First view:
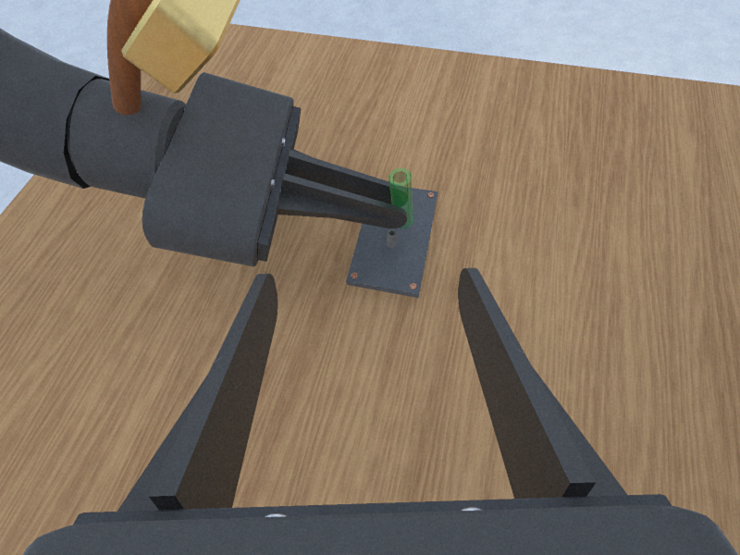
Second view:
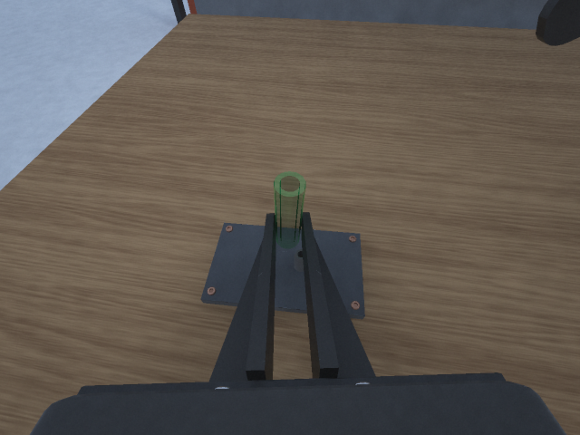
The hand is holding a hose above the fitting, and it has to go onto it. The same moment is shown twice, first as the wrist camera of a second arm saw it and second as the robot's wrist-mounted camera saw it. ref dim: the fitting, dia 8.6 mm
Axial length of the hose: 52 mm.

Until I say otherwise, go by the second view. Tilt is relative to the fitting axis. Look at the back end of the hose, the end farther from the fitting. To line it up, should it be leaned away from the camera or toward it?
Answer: Away
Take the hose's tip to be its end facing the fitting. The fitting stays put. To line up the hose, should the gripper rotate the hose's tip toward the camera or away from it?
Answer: Rotate the tip 4° toward the camera.
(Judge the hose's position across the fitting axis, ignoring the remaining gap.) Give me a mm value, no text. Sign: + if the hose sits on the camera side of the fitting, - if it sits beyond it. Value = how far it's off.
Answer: -8
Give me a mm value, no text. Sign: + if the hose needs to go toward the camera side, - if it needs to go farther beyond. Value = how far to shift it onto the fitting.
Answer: 8
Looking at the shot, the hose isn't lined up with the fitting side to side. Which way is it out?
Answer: Left
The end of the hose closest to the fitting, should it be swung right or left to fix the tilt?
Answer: It should be swung right.
